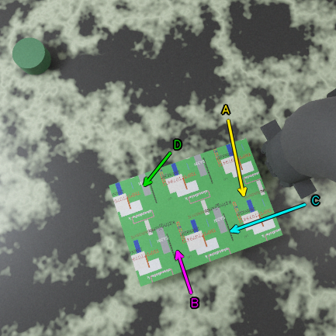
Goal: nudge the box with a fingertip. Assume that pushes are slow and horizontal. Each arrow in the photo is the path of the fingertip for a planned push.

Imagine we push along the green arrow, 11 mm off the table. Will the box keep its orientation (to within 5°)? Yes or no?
No
